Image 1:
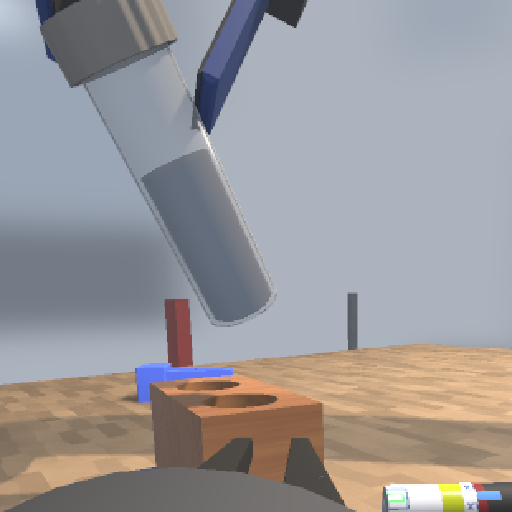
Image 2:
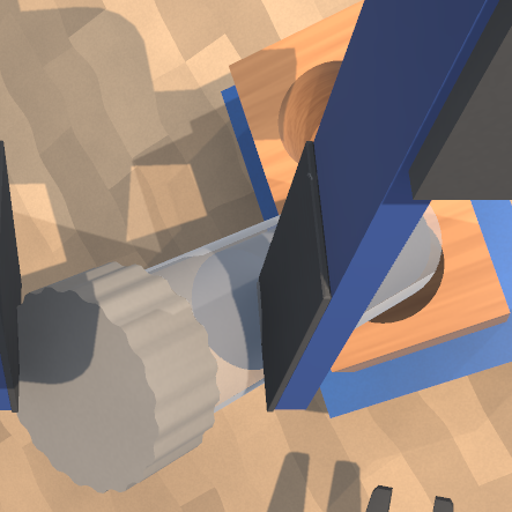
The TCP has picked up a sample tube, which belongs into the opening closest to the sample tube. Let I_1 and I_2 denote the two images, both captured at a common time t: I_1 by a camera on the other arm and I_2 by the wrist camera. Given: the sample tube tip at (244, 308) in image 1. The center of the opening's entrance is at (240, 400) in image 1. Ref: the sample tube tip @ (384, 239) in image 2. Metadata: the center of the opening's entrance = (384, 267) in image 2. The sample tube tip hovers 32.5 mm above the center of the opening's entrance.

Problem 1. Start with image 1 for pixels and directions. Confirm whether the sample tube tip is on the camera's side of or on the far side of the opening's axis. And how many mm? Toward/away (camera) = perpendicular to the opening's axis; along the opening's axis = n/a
Far side, 2 mm
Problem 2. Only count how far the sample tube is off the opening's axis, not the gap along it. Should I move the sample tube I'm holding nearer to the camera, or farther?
I should move it nearer.
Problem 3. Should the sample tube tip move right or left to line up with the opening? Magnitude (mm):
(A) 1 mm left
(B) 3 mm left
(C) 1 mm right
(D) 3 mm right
B
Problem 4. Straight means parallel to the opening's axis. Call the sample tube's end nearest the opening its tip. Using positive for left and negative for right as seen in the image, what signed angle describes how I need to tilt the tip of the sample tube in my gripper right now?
22°
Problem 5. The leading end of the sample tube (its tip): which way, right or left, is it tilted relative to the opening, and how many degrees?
Right, 22°
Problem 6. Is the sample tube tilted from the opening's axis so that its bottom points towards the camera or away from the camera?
Away
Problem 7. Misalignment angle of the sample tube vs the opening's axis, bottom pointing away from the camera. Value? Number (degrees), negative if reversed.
22
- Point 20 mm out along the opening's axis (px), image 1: (237, 344)
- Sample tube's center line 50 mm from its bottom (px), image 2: (244, 309)
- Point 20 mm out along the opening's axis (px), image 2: (375, 258)
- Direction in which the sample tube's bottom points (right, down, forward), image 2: [0.69, -0.37, 0.62]
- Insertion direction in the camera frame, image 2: [0.39, -0.05, 0.92]
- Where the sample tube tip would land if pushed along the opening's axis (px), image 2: (398, 256)
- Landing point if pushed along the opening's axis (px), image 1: (248, 398)
